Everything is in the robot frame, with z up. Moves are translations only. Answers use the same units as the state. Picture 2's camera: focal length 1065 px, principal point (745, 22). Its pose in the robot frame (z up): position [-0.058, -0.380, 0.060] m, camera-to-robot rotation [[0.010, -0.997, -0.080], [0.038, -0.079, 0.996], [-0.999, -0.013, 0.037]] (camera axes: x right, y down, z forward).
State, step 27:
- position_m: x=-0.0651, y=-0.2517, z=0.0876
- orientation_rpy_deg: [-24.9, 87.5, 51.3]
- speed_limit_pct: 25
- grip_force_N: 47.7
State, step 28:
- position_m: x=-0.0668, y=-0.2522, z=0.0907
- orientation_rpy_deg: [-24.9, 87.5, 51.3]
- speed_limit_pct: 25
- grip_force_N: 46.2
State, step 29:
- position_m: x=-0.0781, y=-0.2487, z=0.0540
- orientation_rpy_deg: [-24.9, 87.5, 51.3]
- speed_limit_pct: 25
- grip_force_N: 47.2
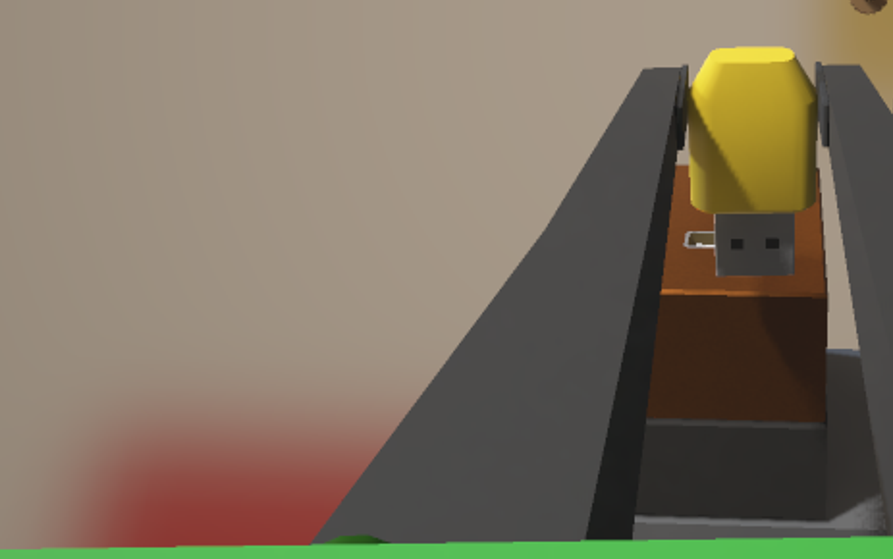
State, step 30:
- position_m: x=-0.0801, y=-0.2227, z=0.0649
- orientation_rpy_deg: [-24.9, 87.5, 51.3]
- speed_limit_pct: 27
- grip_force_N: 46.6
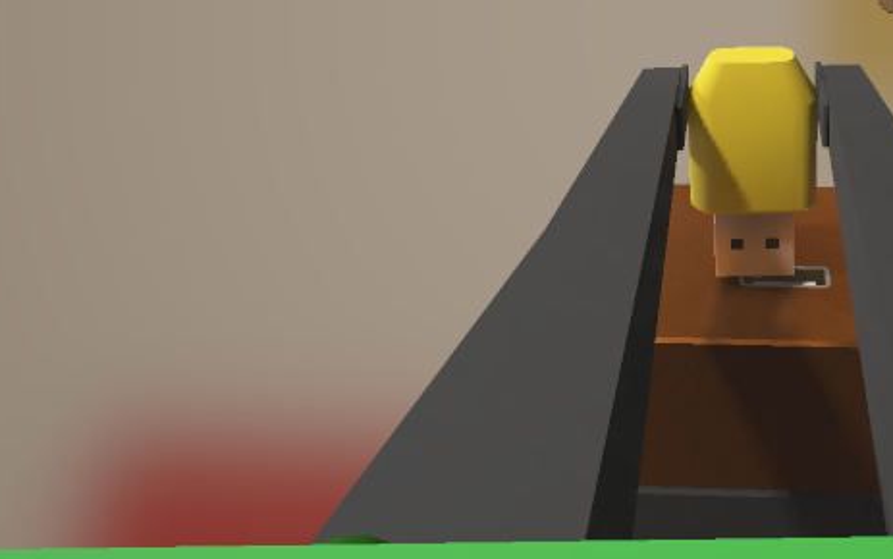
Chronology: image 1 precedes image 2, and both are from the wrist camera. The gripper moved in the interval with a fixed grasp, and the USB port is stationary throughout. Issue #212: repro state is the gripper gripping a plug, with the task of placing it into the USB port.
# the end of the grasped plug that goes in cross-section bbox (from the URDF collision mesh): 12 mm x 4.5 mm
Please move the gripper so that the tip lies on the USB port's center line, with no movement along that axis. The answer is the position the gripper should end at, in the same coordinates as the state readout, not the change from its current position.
x=-0.0801, y=-0.2225, z=0.0603
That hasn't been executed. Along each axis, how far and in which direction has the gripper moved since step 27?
x=-0.0150, y=0.0290, z=-0.0227
